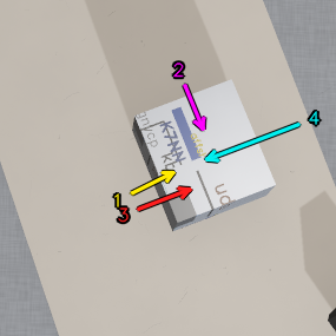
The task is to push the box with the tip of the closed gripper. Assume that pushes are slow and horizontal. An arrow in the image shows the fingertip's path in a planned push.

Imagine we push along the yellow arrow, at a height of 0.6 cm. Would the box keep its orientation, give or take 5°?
Yes
